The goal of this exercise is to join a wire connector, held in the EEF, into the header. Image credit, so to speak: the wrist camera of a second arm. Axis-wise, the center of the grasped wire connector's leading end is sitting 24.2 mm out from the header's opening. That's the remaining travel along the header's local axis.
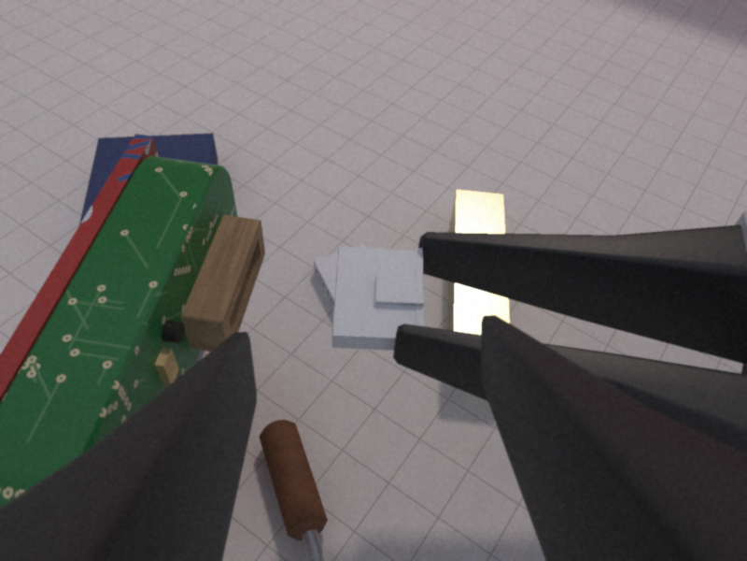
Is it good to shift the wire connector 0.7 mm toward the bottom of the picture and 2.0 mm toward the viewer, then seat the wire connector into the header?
No. Swing the wire connector's rear end 6° toward the bottom of the picture and 4° toward the viewer, pivoting on its leading end. Roll it 5° clockwise, as seen from its rear end. Then make that move, and guide it straight in.
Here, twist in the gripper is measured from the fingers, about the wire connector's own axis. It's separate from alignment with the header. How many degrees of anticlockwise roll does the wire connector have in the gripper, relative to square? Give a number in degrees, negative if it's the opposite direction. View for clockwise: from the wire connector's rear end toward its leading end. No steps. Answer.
5
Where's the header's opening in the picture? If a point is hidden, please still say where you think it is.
(245,285)
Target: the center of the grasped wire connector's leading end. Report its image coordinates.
(335,295)
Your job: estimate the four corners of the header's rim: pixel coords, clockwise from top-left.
(258,237), (260,254), (232,335), (228,320)
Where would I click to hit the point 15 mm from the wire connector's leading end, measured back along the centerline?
(390,298)
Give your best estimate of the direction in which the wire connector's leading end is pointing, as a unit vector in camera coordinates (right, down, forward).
[-1.00, -0.05, -0.02]
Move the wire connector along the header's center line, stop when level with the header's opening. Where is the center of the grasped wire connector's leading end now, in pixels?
(248,282)
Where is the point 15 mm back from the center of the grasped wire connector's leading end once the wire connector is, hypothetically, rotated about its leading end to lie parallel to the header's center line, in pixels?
(389,303)
